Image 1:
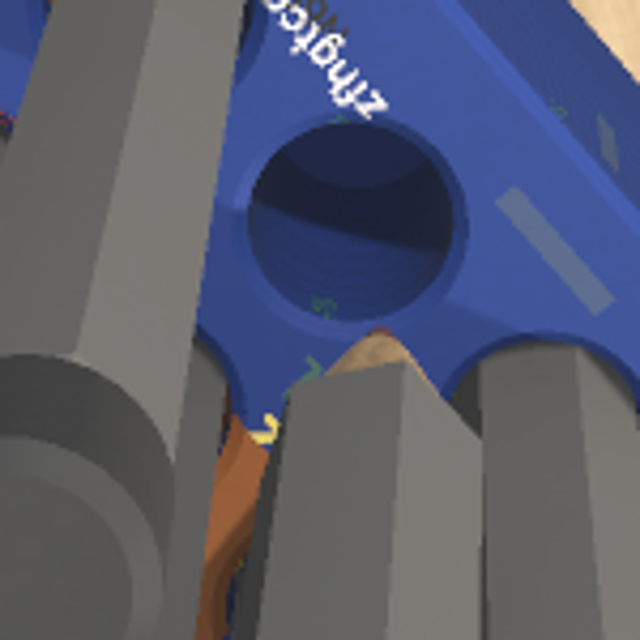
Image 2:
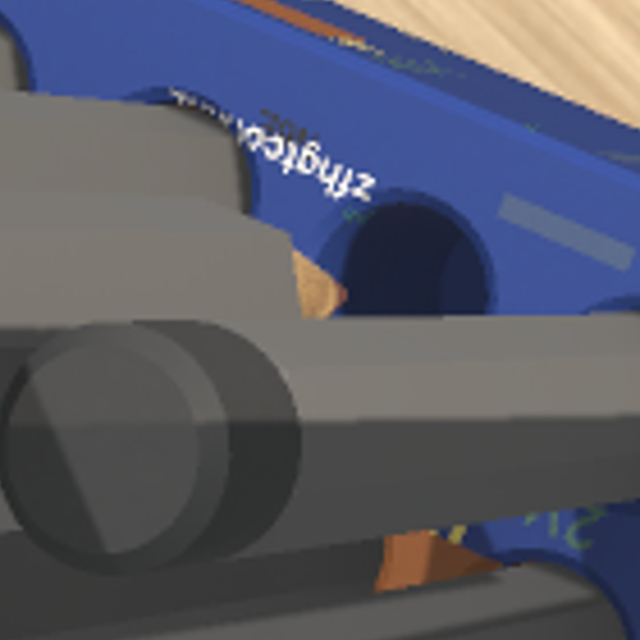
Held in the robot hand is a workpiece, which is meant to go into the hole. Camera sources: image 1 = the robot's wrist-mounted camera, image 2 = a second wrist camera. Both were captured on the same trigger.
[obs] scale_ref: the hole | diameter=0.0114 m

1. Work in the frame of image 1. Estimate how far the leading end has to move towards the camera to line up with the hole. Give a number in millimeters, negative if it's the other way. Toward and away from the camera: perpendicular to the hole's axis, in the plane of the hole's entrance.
0.8
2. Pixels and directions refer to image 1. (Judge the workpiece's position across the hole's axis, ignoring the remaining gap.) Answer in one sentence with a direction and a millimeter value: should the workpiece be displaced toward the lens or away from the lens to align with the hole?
It should be displaced 0.8 mm toward the lens.
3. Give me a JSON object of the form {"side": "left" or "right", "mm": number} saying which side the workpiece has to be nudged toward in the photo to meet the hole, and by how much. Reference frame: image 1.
{"side": "left", "mm": 1.9}
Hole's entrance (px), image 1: [350, 227]
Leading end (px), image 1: [381, 335]
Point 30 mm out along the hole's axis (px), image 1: [339, 421]
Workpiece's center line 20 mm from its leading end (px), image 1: [369, 477]
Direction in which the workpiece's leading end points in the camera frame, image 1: [0.02, -0.47, 0.88]
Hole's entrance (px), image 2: [393, 295]
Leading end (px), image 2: [338, 295]
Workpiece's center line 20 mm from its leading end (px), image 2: [202, 297]
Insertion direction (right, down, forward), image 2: [0.48, -0.01, 0.88]
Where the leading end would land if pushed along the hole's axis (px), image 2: [425, 294]
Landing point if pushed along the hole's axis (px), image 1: [384, 242]
